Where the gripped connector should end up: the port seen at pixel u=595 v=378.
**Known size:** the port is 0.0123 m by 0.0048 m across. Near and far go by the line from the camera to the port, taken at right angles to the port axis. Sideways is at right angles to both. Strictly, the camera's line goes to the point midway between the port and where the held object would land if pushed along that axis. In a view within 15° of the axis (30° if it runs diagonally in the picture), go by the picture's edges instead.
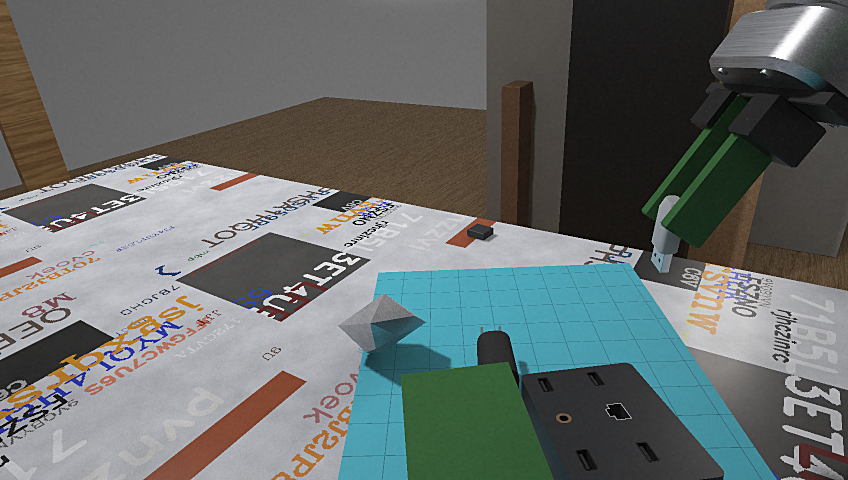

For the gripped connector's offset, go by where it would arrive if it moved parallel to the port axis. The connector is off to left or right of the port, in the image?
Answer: Right
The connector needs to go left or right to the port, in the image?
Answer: Left
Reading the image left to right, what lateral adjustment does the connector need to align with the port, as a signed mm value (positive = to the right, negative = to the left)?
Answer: -29.1 mm
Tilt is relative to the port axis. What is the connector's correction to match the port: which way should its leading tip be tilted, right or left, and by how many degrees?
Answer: Right, 6.0 degrees
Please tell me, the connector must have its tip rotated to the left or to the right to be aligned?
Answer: To the right.
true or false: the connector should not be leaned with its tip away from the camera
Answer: true
